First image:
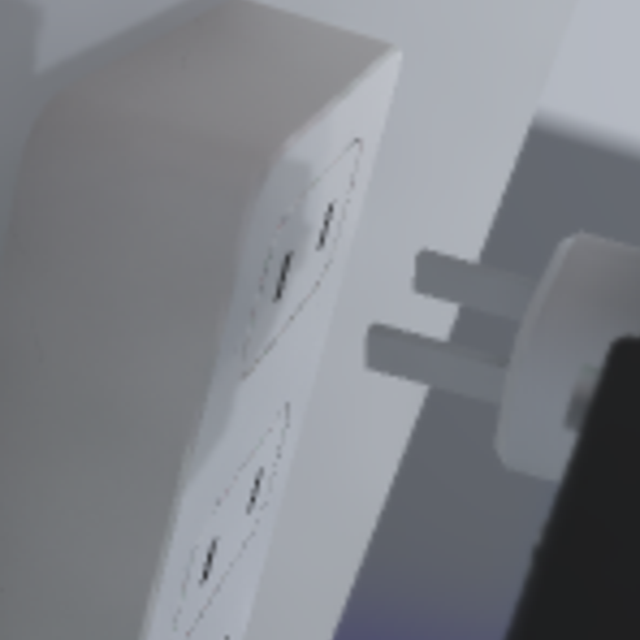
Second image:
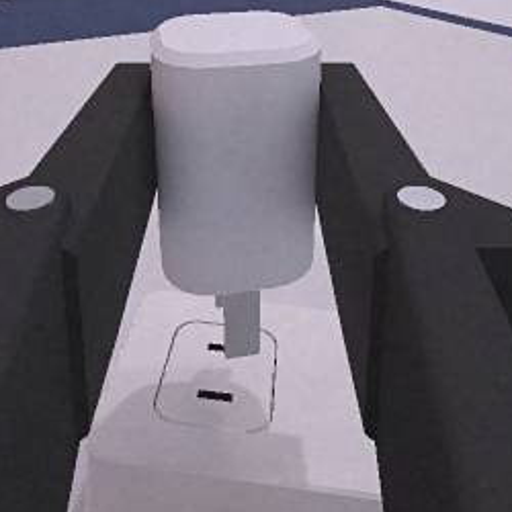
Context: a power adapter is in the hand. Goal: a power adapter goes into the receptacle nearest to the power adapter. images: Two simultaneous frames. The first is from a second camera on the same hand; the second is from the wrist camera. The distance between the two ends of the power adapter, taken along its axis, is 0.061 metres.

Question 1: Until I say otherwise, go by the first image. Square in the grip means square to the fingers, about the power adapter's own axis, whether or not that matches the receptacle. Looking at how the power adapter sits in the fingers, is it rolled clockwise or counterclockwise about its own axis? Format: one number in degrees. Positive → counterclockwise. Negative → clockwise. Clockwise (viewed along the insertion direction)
+10
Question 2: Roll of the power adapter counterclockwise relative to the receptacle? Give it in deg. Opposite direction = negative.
+16
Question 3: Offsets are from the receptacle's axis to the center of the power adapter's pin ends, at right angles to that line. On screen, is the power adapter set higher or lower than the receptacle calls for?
lower
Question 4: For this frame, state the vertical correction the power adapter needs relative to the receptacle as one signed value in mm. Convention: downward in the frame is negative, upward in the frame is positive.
+3.4 mm
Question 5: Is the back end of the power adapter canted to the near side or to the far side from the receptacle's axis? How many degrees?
7° to the near side
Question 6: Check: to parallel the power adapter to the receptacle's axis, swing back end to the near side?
No
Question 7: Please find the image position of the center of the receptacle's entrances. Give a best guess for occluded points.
[305, 250]
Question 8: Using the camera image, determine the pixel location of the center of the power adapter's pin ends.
[392, 305]
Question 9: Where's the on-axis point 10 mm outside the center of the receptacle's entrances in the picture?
[389, 273]
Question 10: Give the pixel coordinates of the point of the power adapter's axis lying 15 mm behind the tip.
[514, 339]
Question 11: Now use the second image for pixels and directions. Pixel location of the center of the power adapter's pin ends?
[236, 328]
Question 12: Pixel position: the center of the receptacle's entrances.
[219, 370]
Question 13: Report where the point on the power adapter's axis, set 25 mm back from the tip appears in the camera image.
[235, 217]
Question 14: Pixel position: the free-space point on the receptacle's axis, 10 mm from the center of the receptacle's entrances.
[222, 327]
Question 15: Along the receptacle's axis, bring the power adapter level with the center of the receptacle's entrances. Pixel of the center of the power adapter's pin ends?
[232, 380]
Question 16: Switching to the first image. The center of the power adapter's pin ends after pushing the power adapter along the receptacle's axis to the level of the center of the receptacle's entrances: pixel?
[293, 279]
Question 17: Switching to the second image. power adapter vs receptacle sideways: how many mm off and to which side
2.6 mm, right
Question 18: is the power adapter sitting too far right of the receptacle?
yes
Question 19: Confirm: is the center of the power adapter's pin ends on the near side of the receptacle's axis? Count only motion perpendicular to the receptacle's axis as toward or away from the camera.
Yes
